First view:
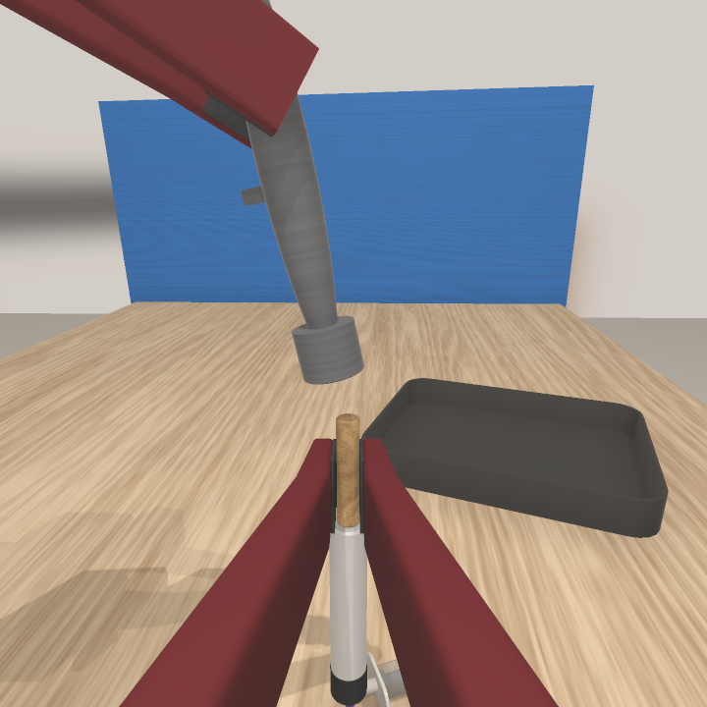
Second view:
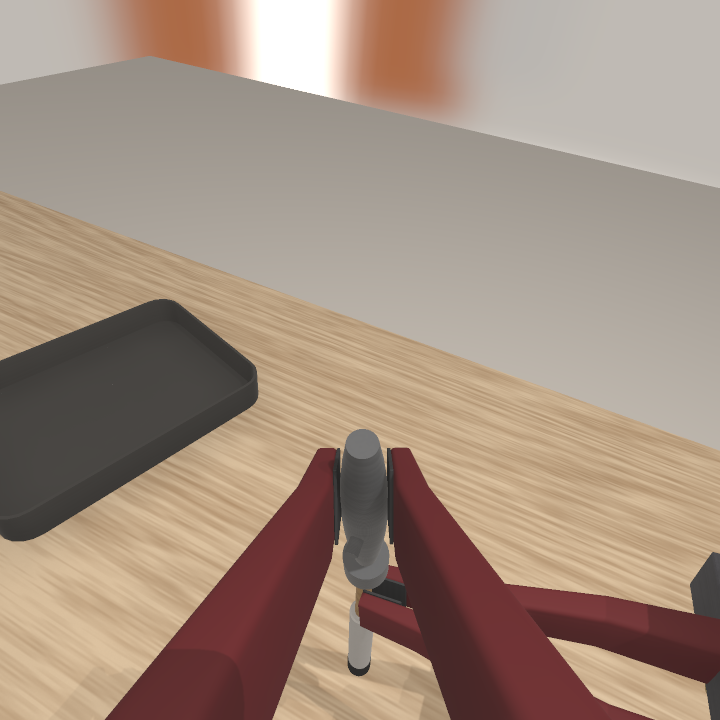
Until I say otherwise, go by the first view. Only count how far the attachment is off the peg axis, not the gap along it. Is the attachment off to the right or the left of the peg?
It's off to the left.
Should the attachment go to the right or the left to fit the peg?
It should go to the right.
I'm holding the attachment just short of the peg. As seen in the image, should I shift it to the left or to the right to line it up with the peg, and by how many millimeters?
To the right, 3 mm
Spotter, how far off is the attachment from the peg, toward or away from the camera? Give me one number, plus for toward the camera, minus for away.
+1 mm
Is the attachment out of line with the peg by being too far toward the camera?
Yes
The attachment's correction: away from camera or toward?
Away from the camera.
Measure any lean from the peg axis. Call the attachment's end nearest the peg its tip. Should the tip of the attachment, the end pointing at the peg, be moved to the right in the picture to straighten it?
No
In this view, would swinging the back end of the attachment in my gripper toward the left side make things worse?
Yes
